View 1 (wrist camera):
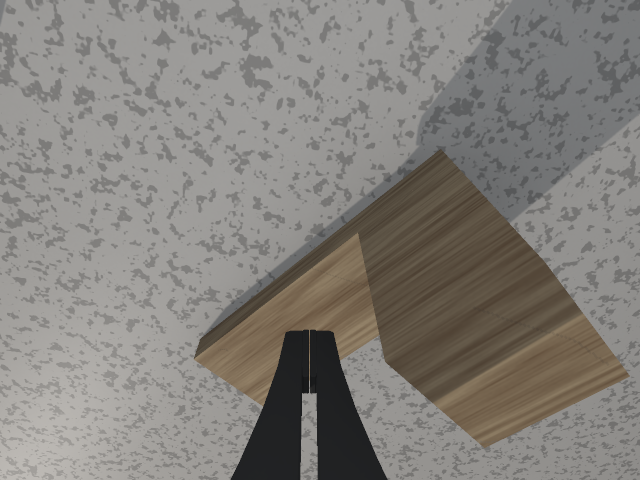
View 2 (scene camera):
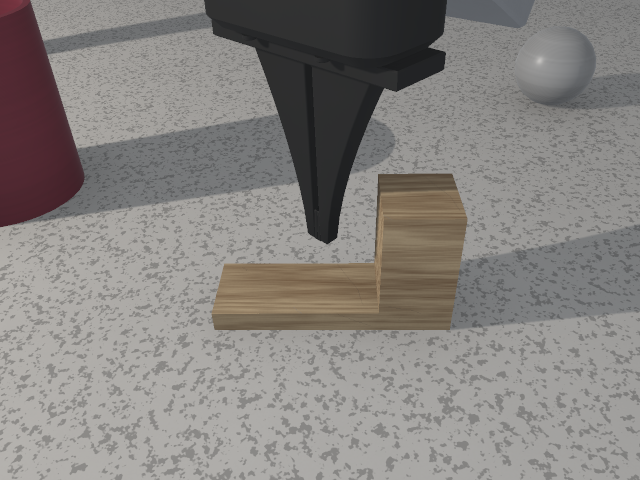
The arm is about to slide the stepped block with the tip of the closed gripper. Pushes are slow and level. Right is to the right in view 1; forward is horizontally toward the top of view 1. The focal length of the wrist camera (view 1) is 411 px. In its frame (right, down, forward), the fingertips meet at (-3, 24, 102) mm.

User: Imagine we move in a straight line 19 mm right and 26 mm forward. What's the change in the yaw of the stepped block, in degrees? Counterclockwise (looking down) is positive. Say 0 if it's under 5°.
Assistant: -17
